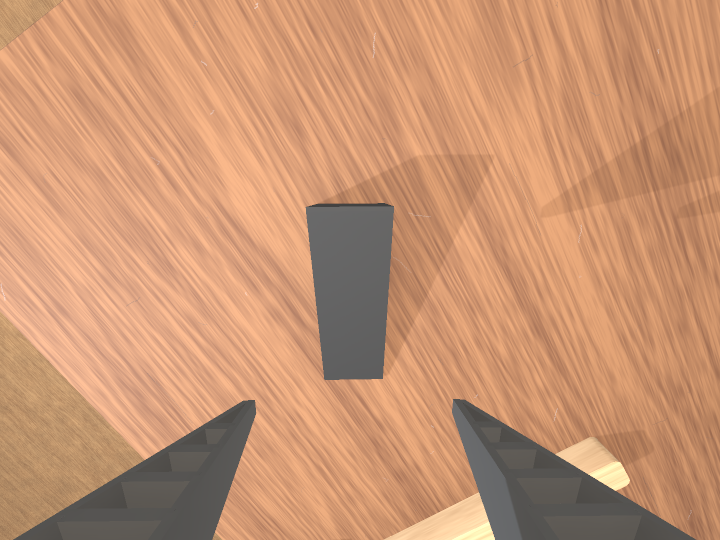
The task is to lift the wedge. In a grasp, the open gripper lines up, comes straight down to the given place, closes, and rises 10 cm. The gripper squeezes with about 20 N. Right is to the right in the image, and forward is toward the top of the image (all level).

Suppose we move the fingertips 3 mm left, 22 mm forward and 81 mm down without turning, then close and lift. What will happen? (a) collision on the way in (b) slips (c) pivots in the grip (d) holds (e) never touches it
d

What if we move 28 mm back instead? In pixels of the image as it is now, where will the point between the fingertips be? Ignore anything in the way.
(355, 474)

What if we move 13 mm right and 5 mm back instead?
(395, 418)

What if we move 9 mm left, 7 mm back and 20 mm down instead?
(331, 386)

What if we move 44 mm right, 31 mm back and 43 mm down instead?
(443, 397)

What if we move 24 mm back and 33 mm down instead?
(355, 399)
